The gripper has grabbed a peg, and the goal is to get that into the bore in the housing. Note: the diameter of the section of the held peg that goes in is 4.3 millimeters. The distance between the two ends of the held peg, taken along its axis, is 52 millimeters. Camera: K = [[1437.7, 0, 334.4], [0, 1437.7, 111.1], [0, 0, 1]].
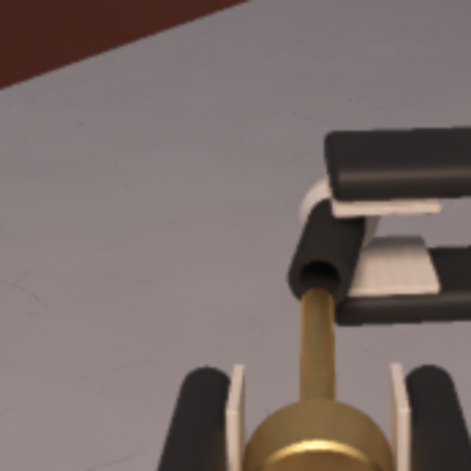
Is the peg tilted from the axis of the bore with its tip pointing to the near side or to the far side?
far side
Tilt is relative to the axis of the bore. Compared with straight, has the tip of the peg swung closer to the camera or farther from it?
farther
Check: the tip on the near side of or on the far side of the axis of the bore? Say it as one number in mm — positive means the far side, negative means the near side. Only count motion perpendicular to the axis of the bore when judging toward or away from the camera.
+2
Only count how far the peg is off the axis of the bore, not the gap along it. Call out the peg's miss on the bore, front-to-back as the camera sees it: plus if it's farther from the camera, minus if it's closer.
+2 mm
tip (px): (317, 302)
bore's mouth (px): (319, 279)
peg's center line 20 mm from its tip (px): (317, 369)
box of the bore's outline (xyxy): [299, 261, 339, 297]
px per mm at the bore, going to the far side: 6.6
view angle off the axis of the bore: 27°
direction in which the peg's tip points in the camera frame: [-0.01, -0.27, 0.96]
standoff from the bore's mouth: 2 mm
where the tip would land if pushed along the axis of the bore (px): (319, 296)
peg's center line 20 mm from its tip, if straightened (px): (294, 377)
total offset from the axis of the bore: 3 mm
